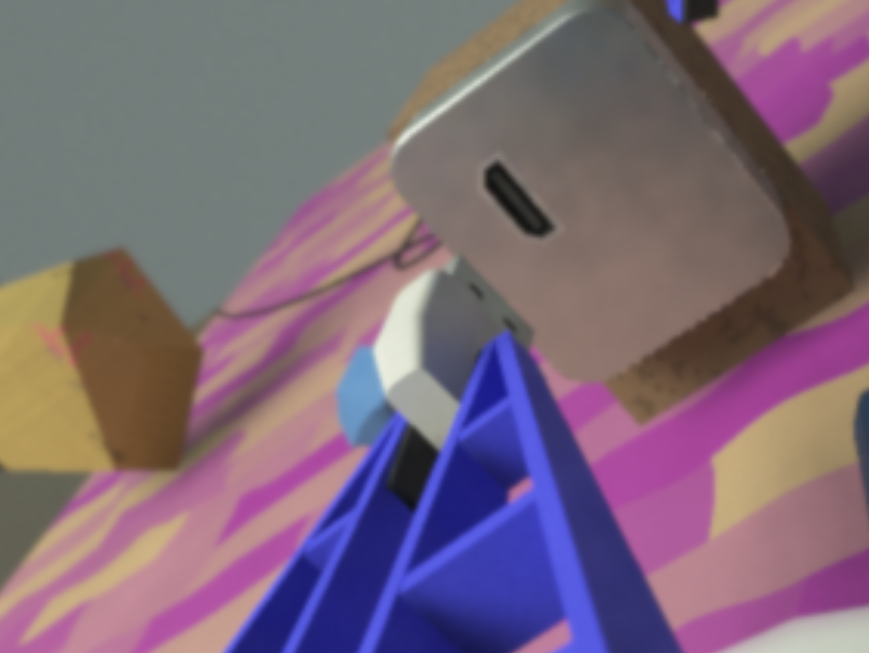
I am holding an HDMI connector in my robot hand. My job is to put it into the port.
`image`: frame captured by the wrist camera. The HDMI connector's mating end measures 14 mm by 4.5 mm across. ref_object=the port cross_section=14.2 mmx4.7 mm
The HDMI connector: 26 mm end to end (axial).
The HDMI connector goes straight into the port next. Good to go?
Not yet. Roll the HDMI connector 3° clockwise, as seen from its back end. Then push it straight in.
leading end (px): (484,301)
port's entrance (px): (516,202)
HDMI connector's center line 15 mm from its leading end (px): (465,365)
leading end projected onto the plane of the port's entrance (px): (515,202)
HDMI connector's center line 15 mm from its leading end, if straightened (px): (464,365)
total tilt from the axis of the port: 0°
